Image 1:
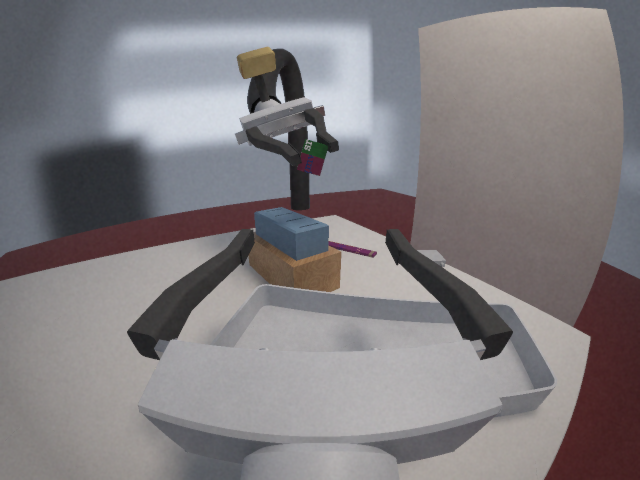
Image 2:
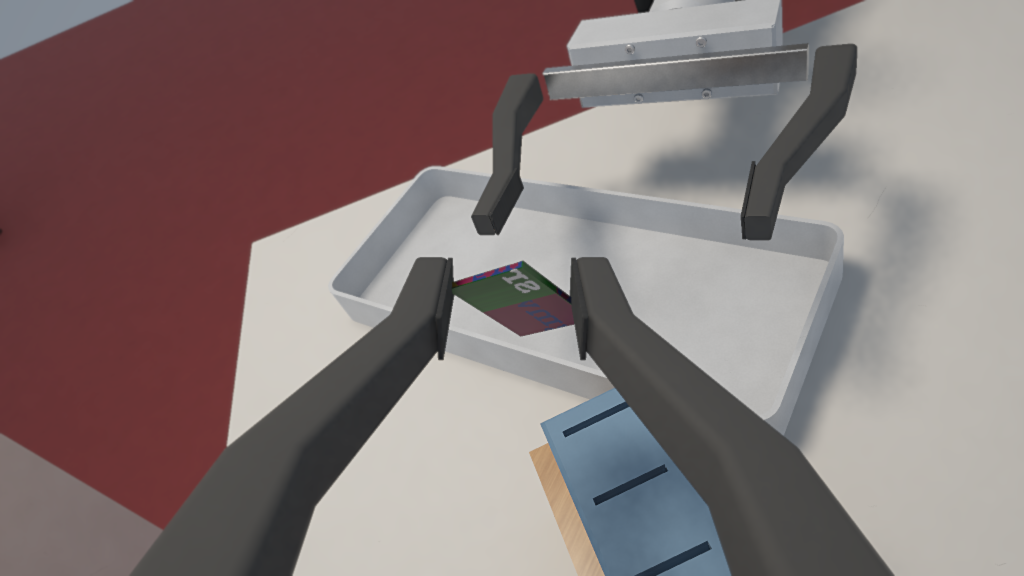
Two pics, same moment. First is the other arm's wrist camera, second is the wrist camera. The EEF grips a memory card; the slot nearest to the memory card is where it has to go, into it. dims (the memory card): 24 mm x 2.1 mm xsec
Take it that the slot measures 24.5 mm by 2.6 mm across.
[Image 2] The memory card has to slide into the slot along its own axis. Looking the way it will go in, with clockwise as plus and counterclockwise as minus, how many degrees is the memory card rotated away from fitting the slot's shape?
+30°
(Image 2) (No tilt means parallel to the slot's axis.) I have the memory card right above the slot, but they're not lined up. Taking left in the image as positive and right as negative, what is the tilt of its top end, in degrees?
21°
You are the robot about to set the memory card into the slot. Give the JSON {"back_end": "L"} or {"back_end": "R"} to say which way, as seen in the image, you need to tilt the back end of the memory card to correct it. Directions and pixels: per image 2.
{"back_end": "R"}
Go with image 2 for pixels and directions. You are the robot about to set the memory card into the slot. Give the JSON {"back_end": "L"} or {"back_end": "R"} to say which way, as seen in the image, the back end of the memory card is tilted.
{"back_end": "L"}
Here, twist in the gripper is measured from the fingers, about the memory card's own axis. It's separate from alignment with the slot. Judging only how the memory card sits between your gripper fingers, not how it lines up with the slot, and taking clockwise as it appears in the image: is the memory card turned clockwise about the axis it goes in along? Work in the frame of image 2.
Yes
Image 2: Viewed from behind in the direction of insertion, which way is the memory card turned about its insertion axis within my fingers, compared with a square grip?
Clockwise
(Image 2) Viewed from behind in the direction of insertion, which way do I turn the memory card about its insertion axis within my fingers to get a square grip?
Anticlockwise
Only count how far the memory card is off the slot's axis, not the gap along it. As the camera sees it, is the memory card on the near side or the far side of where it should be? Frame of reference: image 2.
the near side
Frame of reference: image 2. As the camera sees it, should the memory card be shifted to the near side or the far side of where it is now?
the far side
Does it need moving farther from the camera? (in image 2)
Yes.
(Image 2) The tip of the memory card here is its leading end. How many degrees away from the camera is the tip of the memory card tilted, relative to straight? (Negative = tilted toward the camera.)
3°
